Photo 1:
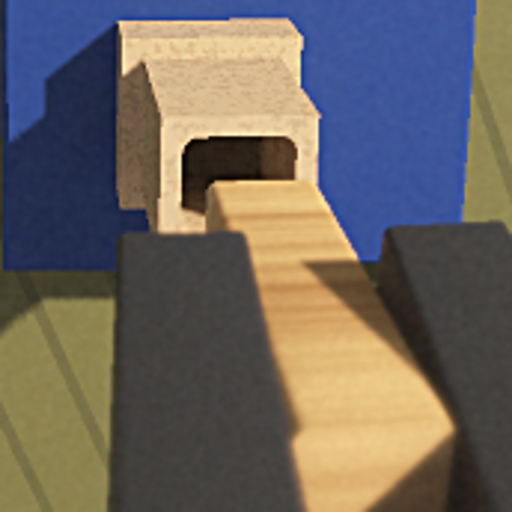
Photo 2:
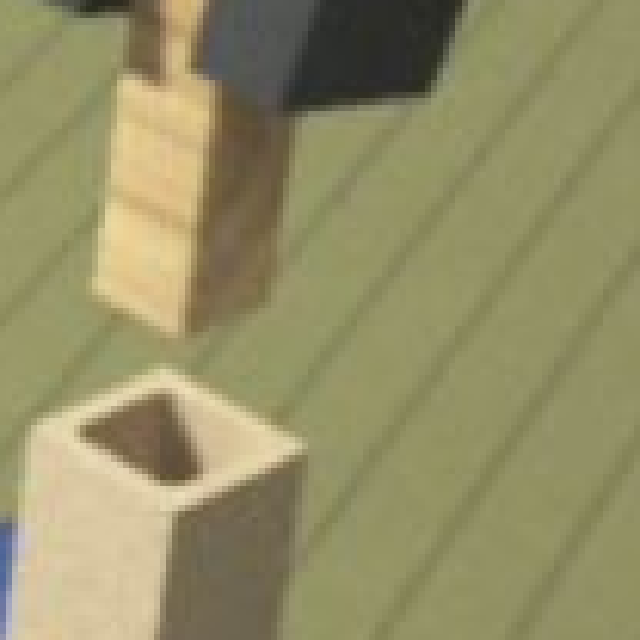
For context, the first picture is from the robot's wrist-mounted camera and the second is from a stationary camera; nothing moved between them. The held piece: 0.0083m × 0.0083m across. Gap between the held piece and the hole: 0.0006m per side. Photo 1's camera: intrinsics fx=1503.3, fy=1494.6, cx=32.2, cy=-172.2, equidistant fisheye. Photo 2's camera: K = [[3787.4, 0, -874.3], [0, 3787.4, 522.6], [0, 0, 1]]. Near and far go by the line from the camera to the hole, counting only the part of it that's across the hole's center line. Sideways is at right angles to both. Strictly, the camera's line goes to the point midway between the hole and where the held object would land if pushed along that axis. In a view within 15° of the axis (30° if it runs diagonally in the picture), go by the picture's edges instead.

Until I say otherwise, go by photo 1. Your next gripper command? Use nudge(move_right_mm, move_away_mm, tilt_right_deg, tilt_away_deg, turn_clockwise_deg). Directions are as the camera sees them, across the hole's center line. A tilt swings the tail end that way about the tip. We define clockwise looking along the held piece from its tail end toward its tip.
nudge(-0.3, 0.4, 0, 0, 0)
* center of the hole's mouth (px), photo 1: (238, 190)
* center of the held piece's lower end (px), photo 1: (260, 232)
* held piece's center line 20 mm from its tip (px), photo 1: (307, 344)
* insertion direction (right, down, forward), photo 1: [0.00, -0.09, 1.00]
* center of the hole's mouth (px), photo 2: (168, 437)
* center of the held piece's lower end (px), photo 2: (181, 295)
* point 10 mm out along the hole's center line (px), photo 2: (186, 309)
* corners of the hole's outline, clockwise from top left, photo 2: (66, 430), (165, 385), (271, 445), (171, 492)
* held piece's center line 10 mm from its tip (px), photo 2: (201, 160)
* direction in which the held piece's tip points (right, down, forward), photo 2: [0.03, 0.83, 0.55]
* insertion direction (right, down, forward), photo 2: [0.04, 0.83, 0.55]
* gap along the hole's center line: 11.1 mm
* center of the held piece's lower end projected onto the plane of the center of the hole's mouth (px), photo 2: (161, 439)
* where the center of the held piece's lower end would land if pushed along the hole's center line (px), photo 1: (240, 185)
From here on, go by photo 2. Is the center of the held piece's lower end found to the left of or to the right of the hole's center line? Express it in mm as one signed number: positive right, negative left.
-0.4
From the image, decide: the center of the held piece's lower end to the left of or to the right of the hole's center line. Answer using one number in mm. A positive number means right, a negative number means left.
-0.4
